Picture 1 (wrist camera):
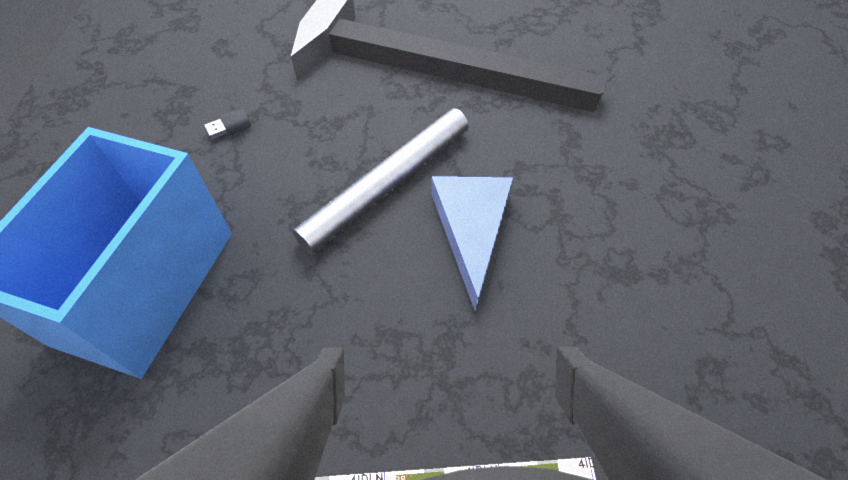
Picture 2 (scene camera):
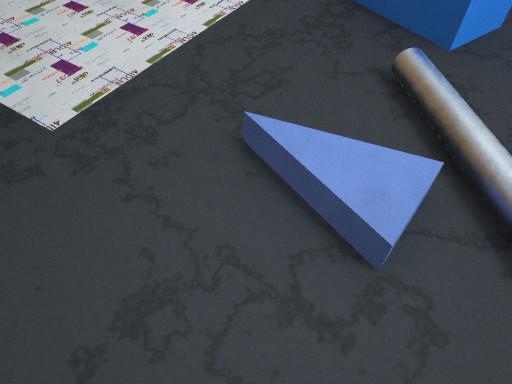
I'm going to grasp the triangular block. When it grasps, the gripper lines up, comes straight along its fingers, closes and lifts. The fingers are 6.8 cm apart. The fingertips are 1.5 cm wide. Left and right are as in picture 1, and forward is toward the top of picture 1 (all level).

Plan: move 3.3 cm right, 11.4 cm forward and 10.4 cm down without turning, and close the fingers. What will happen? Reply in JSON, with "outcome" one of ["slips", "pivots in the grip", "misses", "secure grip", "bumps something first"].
{"outcome": "secure grip"}

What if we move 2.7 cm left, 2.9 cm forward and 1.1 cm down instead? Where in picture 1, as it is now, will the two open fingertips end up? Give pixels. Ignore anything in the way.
[280, 304] and [464, 304]

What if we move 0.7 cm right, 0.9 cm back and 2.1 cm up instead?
[357, 380] and [601, 378]

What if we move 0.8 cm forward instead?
[346, 349] and [551, 348]

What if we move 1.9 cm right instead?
[403, 374] and [614, 373]
